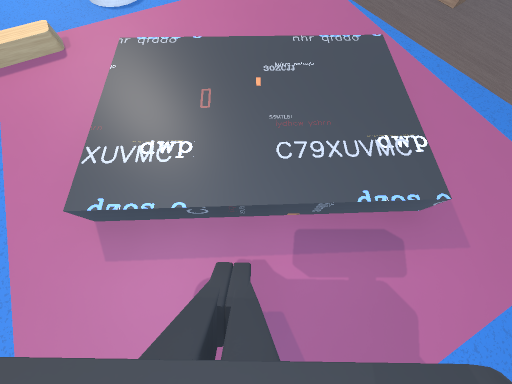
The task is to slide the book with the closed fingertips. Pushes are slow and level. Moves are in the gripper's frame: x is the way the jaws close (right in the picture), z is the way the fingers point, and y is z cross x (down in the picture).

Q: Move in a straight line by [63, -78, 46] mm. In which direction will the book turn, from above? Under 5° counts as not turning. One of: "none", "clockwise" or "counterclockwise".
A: counterclockwise

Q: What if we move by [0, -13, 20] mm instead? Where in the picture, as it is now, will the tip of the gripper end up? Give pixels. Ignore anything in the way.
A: [237, 237]

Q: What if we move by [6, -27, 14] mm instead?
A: [247, 219]

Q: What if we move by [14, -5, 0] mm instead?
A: [261, 268]

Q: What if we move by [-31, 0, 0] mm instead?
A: [172, 277]
